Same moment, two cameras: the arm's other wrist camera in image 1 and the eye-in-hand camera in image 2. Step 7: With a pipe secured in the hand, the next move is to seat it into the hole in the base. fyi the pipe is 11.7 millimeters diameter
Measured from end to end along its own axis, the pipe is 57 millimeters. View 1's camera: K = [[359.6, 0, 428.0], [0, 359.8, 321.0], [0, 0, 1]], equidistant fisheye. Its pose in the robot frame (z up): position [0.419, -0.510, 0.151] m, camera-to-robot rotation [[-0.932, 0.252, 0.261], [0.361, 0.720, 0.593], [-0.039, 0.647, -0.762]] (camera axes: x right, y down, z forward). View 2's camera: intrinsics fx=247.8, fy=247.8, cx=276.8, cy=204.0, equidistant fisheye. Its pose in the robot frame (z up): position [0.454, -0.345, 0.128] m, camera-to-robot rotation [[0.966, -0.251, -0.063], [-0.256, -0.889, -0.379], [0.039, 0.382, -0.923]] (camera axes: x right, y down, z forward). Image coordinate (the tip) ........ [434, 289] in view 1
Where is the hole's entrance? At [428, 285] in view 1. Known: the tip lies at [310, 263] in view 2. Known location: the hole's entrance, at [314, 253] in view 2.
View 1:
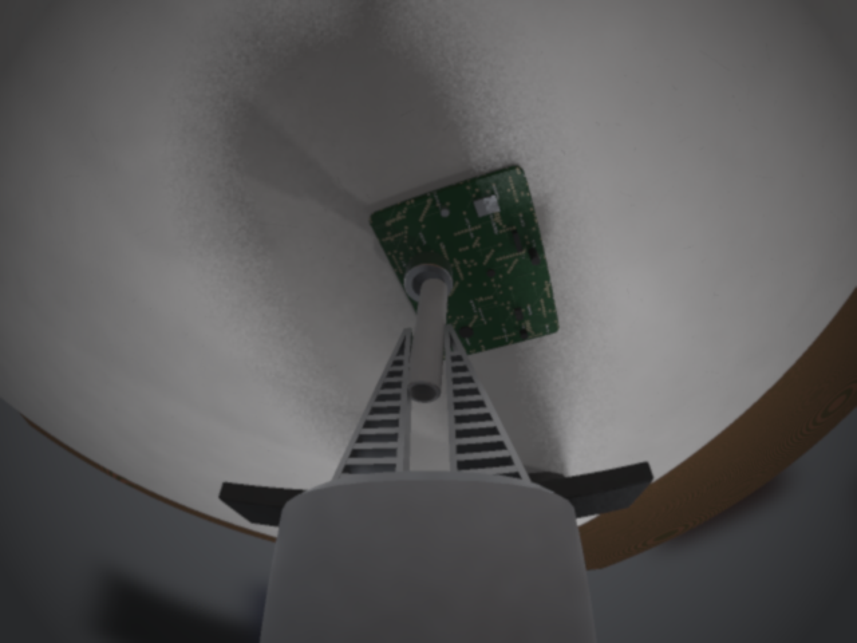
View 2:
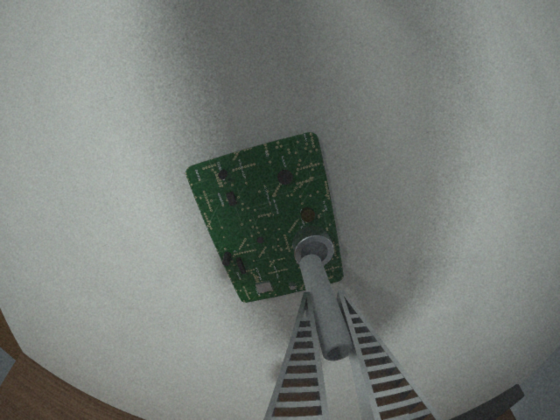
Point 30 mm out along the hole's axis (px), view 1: [425, 328]
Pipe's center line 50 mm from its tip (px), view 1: [424, 376]
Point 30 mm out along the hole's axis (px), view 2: [325, 289]
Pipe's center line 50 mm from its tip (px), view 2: [334, 338]
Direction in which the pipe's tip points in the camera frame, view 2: [-0.08, -0.38, 0.92]
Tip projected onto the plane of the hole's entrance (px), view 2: [308, 256]
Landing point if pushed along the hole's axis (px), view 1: [434, 281]
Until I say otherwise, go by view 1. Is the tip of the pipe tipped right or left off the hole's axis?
Right
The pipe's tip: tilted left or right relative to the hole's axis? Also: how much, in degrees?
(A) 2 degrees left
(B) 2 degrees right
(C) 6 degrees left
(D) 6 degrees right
B
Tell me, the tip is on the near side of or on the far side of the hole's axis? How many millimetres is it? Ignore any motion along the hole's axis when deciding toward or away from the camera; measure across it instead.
Near side, 2.4 mm
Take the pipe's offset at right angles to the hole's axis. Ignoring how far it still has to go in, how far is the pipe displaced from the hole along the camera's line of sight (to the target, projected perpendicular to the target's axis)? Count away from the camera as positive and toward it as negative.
-2.4 mm
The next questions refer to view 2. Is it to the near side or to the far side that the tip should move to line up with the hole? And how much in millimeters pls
Near side, 1.0 mm
